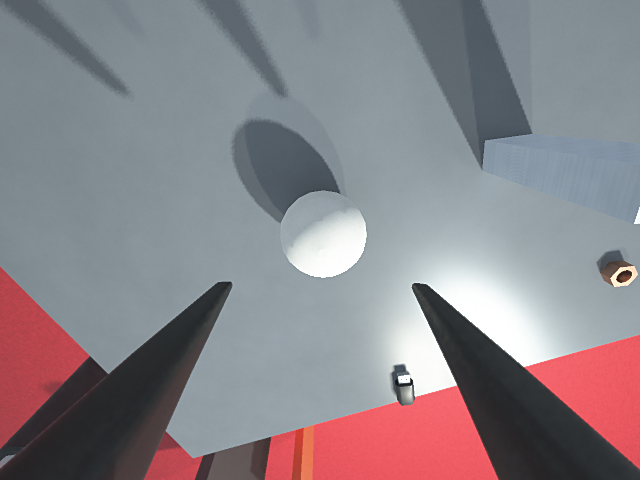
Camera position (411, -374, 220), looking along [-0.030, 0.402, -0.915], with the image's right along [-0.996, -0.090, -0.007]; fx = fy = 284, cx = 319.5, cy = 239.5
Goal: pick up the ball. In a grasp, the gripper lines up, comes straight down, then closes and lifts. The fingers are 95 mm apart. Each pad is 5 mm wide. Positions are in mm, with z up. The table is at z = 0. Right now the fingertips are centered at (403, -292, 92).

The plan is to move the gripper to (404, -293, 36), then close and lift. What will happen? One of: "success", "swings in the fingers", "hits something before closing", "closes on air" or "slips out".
success

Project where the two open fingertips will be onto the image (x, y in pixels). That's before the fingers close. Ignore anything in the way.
(254, 239) and (388, 241)

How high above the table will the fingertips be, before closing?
36 mm
